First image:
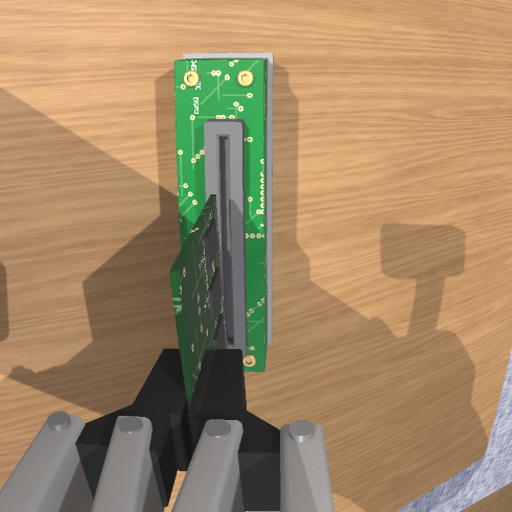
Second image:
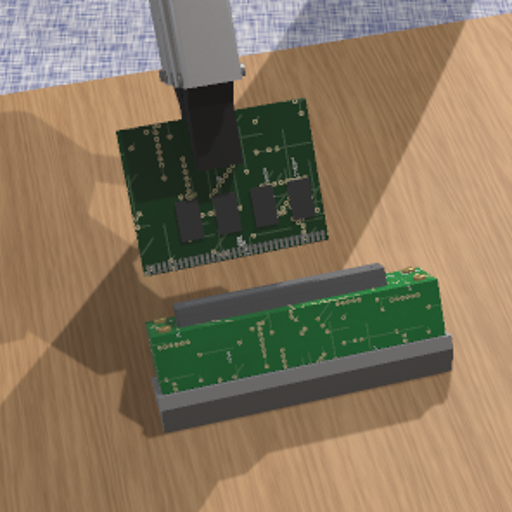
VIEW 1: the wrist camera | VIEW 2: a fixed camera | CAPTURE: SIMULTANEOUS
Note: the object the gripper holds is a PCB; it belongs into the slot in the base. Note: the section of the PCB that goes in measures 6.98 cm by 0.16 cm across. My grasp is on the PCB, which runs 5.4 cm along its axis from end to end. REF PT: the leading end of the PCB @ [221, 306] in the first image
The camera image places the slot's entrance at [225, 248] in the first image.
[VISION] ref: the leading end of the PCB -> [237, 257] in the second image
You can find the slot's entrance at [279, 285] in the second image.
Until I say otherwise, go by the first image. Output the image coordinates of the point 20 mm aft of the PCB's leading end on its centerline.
[212, 340]

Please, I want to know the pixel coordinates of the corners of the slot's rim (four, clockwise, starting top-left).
[218, 138], [227, 138], [232, 344], [225, 344]

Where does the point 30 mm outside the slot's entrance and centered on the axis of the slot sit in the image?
[212, 290]

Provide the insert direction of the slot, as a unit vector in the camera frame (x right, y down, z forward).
[0.00, -0.28, 0.96]

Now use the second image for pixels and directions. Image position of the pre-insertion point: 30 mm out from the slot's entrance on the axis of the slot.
[265, 206]

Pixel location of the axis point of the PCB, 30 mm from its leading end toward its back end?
[223, 178]

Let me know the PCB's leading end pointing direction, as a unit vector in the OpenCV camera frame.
[0.15, 0.96, 0.24]

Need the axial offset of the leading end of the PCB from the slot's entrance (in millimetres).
13.3 mm

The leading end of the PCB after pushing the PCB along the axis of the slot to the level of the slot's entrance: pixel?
[244, 292]

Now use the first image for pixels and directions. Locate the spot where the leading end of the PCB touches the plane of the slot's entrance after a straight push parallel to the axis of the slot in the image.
[226, 287]

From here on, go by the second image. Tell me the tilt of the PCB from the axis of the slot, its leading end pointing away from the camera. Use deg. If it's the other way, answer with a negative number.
0

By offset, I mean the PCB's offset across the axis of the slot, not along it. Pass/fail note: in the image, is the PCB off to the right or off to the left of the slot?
Off to the left

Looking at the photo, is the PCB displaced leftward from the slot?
Yes

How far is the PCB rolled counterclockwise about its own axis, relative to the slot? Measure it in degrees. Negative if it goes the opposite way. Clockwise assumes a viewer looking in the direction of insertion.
2

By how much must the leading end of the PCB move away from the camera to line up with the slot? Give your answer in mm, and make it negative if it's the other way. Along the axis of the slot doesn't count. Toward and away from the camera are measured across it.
1.7

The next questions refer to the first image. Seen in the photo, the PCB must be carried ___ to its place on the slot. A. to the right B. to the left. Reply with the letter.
B

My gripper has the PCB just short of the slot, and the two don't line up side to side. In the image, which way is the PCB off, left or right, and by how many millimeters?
Right, 3.9 mm
